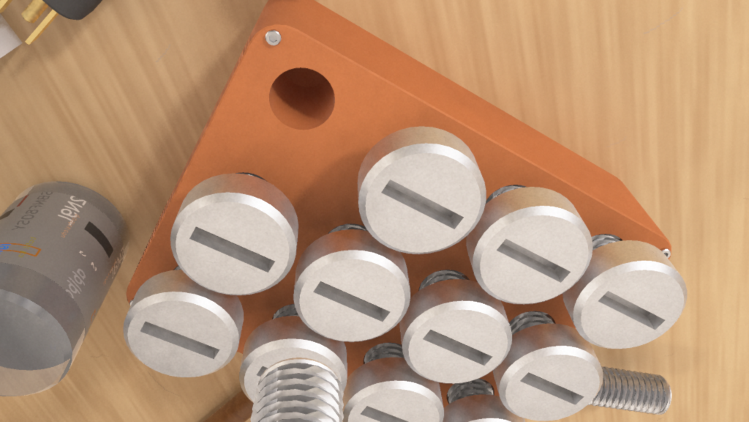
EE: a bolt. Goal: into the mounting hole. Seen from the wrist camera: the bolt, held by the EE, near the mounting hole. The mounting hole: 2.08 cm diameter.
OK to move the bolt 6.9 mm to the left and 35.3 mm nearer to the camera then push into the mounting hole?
No. Tilt the bolt's back end 3° further from the camera, pivoting on its tip. Then make that move, and push it straight in.
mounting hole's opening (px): (302, 99)
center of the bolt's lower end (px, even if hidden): (299, 388)
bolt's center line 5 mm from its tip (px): (298, 404)
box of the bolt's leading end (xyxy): [260, 358, 339, 417]
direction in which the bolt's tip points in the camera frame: [-0.04, -0.47, 0.88]
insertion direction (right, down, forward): [-0.04, -0.52, 0.85]
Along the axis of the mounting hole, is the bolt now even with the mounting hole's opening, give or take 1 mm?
no
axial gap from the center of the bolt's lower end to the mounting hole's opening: 86.6 mm
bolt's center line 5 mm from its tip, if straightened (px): (298, 405)
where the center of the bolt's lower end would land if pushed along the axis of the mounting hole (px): (313, 197)
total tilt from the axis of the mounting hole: 3°
